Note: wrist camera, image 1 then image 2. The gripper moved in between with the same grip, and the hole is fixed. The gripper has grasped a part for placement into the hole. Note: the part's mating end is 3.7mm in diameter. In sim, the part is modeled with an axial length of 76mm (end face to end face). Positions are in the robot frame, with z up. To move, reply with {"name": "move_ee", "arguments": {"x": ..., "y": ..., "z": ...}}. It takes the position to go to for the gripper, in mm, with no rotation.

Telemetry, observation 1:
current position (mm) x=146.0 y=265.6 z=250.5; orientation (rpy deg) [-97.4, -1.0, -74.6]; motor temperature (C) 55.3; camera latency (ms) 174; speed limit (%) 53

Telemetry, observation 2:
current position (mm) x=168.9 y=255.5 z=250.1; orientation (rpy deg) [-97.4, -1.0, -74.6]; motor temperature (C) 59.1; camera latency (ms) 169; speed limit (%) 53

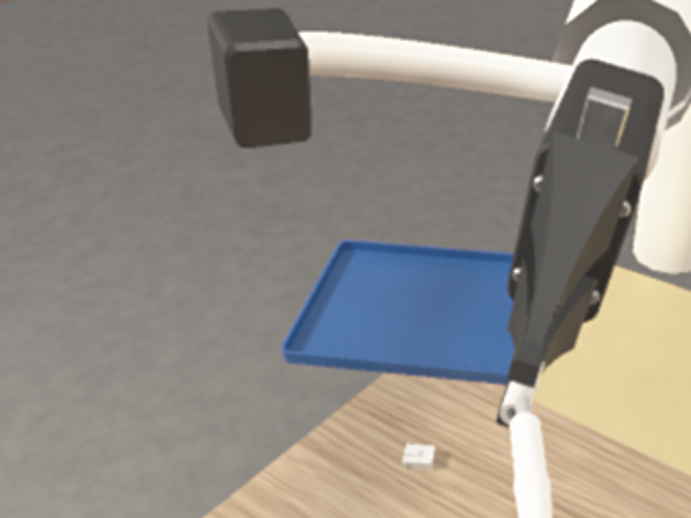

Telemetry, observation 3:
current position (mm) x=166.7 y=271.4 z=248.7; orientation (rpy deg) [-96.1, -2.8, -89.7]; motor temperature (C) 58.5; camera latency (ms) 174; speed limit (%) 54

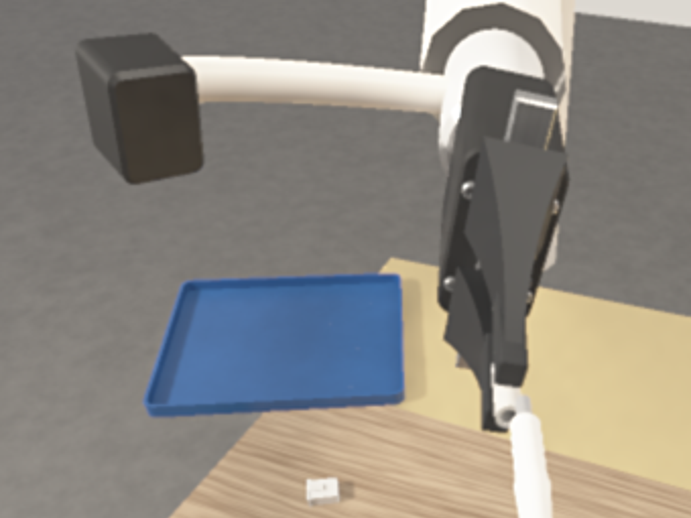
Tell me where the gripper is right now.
x=166.7 y=271.4 z=248.7

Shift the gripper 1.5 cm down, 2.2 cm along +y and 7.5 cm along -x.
{"name": "move_ee", "arguments": {"x": 91.7, "y": 293.4, "z": 233.7}}

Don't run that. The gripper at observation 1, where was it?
x=146.0 y=265.6 z=250.5
